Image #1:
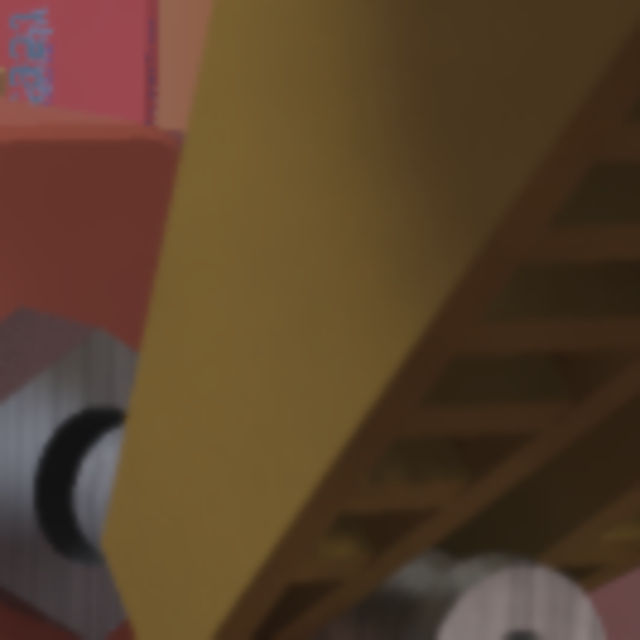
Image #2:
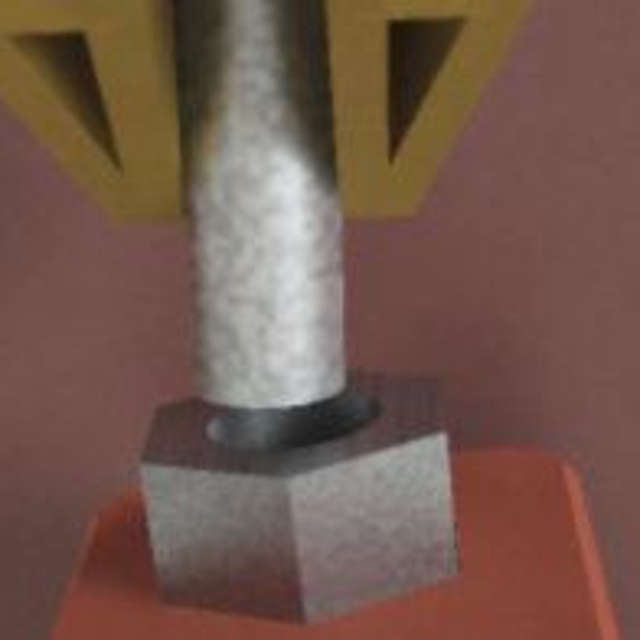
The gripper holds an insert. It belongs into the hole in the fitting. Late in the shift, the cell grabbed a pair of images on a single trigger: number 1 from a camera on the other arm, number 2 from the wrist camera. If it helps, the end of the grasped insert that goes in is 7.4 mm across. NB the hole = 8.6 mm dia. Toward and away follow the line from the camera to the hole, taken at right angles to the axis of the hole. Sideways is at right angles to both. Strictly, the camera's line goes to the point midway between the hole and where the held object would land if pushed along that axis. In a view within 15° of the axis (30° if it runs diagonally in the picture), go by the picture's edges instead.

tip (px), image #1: (133, 492)
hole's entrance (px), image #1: (98, 485)
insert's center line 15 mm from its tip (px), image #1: (298, 571)
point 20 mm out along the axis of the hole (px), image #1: (346, 573)
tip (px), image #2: (269, 386)
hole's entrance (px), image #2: (294, 419)
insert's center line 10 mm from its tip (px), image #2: (260, 175)
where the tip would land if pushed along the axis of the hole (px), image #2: (273, 420)
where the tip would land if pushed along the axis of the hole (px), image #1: (113, 485)
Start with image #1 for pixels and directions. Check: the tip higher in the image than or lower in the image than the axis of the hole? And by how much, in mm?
0.3 mm higher
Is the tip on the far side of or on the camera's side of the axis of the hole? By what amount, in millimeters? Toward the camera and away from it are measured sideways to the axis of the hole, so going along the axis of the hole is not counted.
1.0 mm to the far side
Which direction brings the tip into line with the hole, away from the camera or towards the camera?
towards
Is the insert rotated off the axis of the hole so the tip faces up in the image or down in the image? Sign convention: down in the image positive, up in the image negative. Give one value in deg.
-4
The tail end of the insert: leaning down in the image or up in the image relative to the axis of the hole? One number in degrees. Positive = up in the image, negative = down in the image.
-4
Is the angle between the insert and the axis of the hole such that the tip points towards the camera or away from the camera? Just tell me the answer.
away
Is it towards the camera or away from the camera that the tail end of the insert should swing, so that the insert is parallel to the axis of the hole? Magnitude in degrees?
4 deg away
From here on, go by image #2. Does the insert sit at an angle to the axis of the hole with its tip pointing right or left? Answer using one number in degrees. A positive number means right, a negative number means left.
-5
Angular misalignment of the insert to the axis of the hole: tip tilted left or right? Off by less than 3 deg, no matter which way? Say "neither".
left
